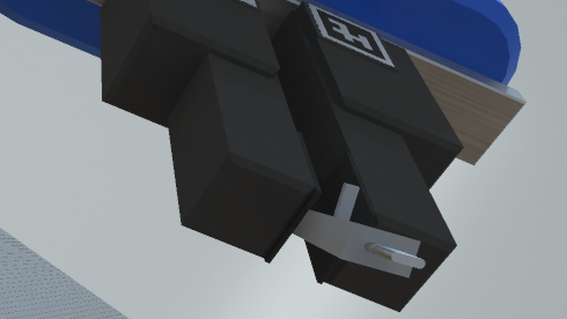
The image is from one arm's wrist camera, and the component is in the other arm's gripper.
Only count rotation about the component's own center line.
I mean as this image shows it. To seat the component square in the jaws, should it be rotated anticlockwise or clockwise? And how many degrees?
clockwise, 6 deg
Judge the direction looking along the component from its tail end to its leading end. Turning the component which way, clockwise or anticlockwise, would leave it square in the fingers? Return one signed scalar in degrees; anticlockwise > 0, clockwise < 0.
6
